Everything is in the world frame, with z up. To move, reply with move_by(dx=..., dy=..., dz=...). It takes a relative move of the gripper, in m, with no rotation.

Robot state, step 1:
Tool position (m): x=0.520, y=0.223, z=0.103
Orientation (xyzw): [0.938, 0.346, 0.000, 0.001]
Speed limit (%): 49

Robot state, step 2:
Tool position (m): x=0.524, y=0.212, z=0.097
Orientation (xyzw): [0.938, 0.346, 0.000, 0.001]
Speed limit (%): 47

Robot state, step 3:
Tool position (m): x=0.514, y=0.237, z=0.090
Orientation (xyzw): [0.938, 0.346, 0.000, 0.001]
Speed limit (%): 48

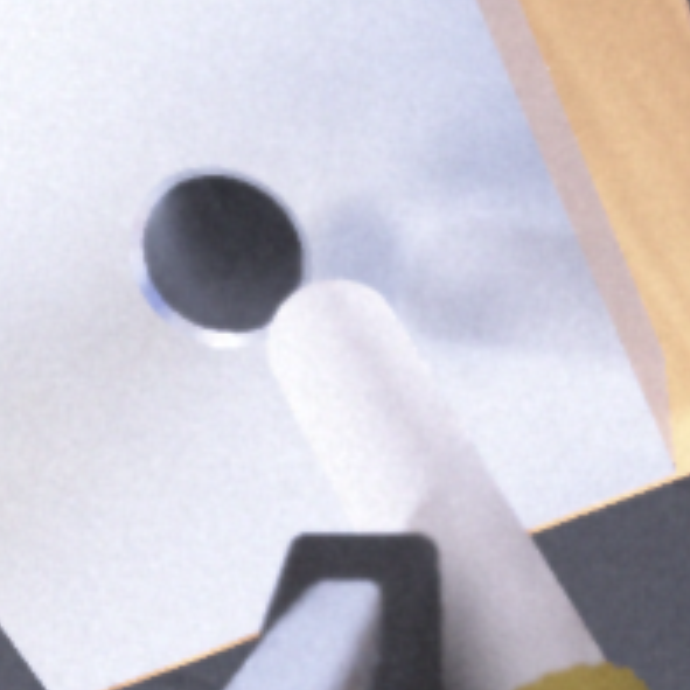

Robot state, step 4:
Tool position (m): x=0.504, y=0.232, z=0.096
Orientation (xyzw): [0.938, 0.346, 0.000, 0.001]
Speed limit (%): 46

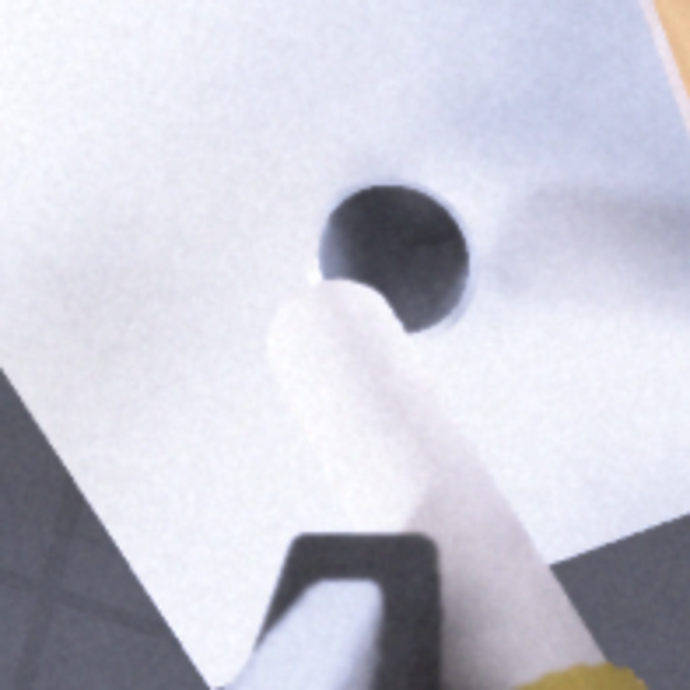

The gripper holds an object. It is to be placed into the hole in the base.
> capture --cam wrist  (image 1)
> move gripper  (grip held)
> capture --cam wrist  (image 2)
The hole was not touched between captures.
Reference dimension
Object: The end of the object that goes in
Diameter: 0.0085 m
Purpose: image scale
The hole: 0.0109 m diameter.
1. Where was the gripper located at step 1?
x=0.520, y=0.223, z=0.103
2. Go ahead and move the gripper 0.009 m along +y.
move_by(dx=0.000, dy=0.009, dz=0.000)
